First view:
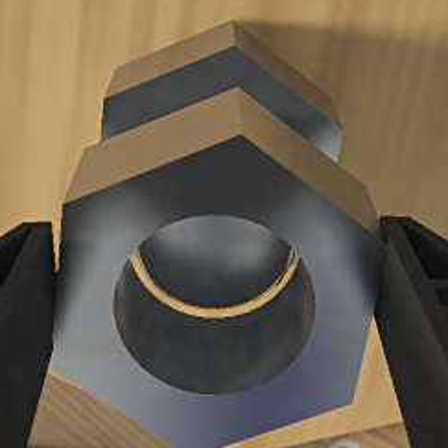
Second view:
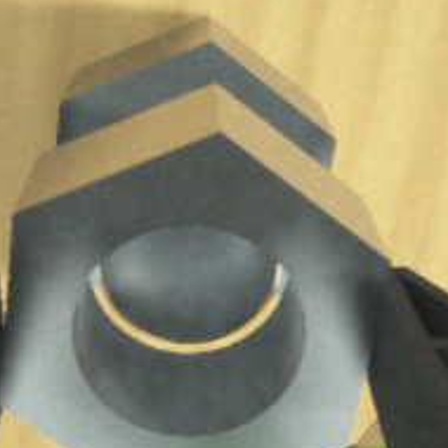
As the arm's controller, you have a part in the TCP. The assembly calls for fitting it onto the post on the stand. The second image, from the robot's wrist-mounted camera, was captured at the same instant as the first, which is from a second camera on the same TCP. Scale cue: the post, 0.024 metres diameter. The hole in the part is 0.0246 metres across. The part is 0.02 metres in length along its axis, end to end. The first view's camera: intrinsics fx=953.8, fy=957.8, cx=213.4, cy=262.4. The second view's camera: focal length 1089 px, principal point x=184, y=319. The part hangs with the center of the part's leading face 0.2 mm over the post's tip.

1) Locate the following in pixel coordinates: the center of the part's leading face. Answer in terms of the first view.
x=214, y=240
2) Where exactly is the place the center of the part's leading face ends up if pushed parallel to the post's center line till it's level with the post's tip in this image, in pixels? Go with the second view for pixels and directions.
x=188, y=262
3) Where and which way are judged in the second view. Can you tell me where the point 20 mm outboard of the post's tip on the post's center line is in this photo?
x=188, y=334
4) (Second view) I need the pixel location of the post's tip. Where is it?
x=188, y=262
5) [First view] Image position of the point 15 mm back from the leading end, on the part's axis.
x=214, y=288
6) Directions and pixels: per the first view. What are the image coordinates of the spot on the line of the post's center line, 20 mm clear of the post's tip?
x=214, y=306
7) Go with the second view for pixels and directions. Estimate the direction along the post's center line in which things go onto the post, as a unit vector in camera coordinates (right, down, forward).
[0.00, -0.43, 0.90]
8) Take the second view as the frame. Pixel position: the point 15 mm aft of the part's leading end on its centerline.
x=188, y=314
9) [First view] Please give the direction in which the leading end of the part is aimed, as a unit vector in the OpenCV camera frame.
[0.00, -0.43, 0.90]
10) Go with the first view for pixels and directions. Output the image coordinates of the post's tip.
x=214, y=240
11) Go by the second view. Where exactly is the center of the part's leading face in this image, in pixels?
x=188, y=262
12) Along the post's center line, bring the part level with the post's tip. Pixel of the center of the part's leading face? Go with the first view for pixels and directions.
x=214, y=240
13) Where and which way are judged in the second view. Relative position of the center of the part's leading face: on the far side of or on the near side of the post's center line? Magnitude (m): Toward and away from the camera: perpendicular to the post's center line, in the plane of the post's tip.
0.0000 m
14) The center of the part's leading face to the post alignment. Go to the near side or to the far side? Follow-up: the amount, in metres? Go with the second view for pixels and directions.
0.0000 m
